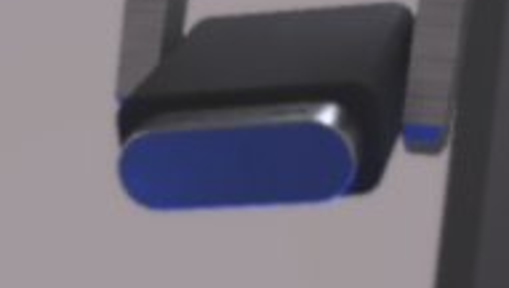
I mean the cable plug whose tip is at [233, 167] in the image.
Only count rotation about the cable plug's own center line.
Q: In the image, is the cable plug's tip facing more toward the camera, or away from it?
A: Toward
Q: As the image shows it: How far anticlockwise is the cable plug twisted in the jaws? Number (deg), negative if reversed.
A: 9
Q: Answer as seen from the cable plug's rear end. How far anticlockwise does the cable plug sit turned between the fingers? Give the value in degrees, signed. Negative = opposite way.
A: -9
